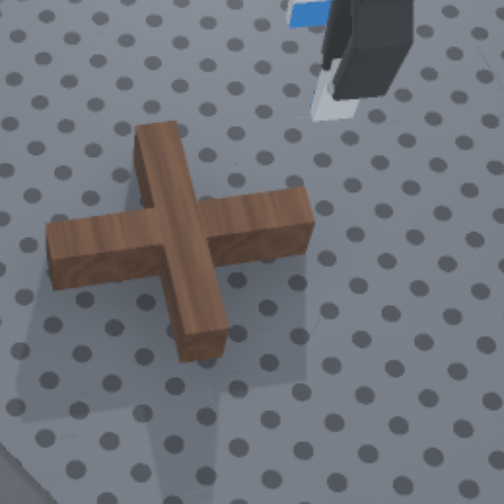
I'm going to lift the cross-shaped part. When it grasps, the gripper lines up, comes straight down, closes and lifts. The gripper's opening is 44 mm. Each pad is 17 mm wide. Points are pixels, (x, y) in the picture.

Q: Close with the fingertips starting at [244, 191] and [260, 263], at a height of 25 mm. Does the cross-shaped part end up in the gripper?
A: Yes.
